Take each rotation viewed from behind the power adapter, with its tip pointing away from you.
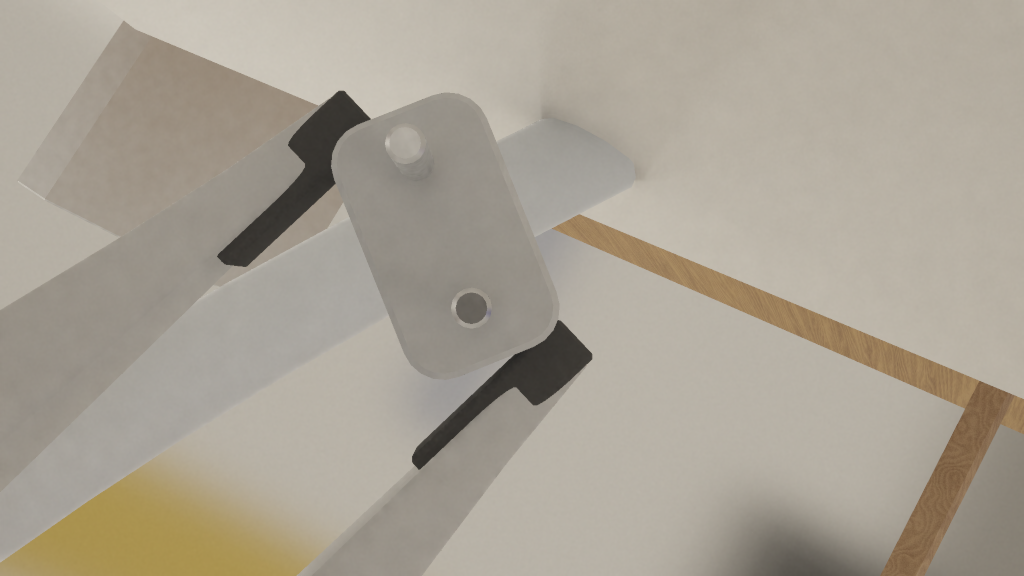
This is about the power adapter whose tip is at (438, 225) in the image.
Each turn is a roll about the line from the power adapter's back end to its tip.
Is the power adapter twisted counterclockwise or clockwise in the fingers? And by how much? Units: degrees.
counterclockwise, 21°
